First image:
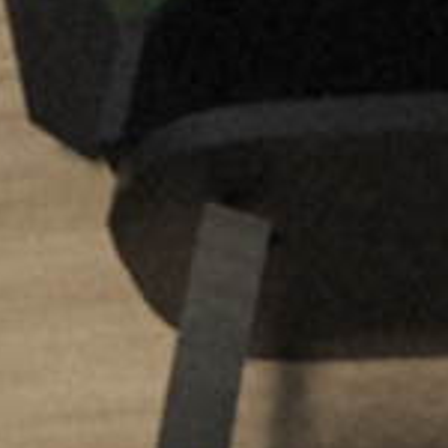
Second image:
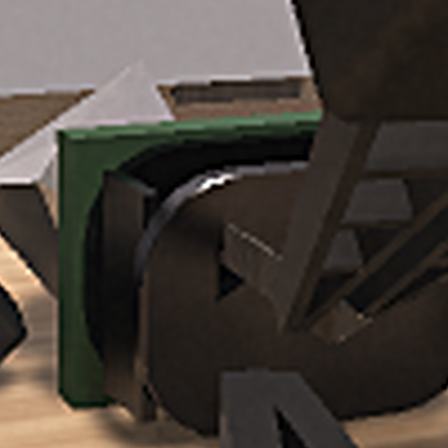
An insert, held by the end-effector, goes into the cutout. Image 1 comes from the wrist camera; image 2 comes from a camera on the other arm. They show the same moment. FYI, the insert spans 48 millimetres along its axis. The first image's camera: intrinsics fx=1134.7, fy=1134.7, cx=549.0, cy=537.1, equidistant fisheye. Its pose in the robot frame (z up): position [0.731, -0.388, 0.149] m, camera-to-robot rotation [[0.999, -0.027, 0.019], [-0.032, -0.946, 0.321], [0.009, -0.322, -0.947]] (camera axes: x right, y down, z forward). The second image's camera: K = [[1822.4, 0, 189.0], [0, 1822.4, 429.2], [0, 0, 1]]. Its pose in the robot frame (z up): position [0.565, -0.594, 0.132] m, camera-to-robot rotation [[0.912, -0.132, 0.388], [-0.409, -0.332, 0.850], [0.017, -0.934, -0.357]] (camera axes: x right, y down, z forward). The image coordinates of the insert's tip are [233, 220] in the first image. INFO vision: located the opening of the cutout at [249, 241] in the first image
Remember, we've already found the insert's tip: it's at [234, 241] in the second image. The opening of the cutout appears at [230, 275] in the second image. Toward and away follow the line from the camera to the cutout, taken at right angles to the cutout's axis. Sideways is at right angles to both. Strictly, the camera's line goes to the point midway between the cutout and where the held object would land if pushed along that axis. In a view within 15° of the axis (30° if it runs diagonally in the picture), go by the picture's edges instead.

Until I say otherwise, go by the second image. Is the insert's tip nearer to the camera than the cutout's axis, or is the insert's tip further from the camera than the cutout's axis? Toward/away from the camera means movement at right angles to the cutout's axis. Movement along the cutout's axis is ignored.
Nearer
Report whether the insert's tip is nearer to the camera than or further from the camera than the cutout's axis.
Nearer
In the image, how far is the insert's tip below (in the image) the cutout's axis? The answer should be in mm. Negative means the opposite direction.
-5.4
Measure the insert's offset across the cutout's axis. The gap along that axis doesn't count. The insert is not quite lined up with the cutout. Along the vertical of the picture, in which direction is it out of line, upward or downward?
Upward
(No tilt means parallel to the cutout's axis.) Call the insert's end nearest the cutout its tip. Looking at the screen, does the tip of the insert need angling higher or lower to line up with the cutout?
Lower
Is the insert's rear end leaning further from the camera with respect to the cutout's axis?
No
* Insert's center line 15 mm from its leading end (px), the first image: [208, 340]
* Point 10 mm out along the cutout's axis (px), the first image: [241, 316]
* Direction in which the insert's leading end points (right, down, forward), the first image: [0.05, -0.95, 0.32]
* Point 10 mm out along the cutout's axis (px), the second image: [255, 290]
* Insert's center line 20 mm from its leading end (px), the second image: [278, 272]
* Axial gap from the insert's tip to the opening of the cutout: 1.5 mm
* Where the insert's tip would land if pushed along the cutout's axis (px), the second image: [230, 239]
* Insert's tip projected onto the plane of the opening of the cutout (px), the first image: [234, 208]
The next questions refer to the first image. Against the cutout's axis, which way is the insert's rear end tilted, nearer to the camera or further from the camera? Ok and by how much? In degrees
2 deg further
